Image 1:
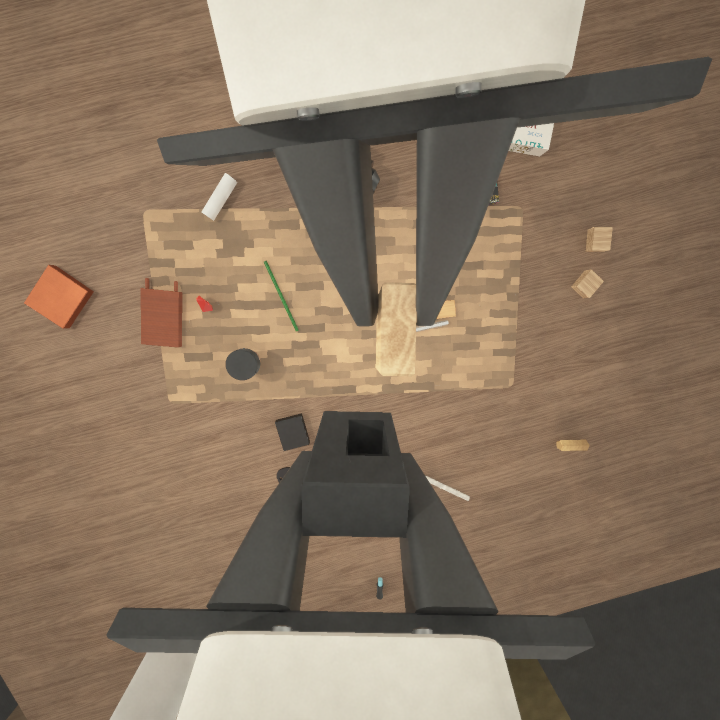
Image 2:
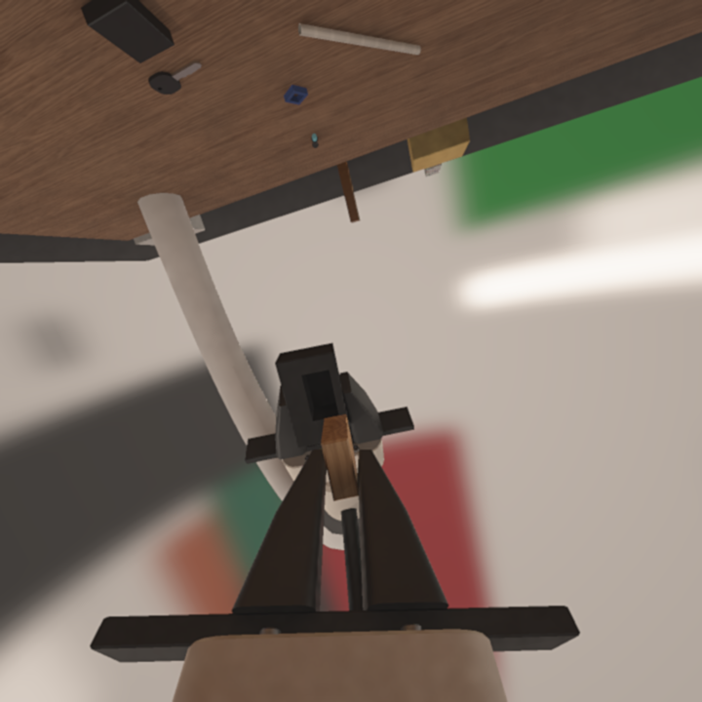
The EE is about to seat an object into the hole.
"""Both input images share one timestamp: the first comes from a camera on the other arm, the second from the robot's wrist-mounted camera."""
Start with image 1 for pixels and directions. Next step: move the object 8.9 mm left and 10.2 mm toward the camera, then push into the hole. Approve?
Not yet. That move goes the wrong way. Tilt the object's tail end 11 deg toward the camera, pivoting on its leading end. Move the object 8.9 mm left and 10.2 mm away from the camera. Then slide it straight in.
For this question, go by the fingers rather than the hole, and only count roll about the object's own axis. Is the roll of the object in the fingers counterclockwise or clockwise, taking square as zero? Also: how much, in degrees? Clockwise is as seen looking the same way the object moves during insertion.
counterclockwise, 11 deg
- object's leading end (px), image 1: [392, 372]
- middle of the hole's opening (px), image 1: [366, 435]
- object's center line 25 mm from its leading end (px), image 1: [394, 301]
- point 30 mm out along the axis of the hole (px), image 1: [368, 364]
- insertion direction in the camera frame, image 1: [-0.02, 0.98, 0.22]
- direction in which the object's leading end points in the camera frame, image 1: [-0.02, 1.00, 0.02]
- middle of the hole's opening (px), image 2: [320, 396]
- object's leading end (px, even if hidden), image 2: [340, 439]
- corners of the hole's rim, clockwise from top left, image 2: [301, 375], [329, 369], [339, 416], [312, 421]
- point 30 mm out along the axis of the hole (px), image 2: [319, 424]
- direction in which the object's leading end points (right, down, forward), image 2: [-0.04, -0.10, 0.99]
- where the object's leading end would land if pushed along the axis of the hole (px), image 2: [338, 409]
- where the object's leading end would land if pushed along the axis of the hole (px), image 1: [389, 450]
